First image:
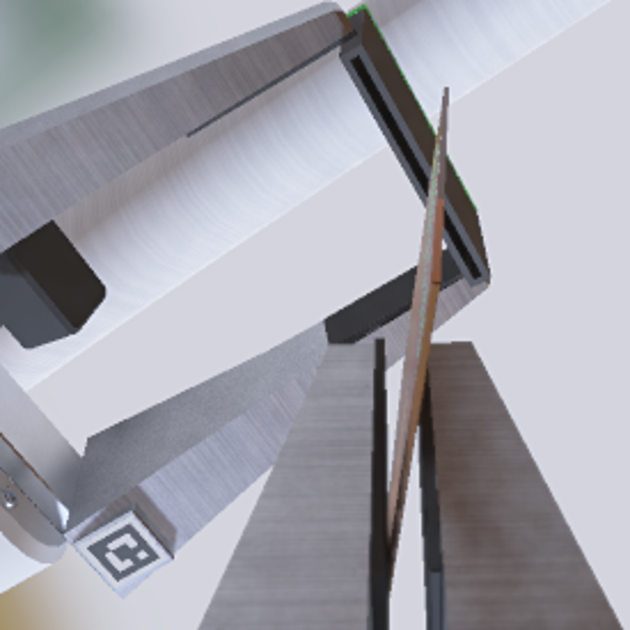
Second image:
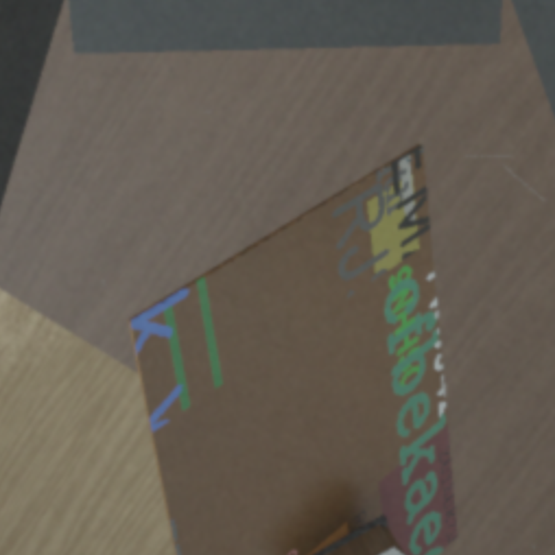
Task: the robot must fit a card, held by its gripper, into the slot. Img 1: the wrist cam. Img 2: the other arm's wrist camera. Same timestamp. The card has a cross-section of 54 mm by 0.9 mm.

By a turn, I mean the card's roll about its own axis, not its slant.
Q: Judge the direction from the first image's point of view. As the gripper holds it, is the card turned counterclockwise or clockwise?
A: clockwise
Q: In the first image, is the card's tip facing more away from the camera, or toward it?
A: away
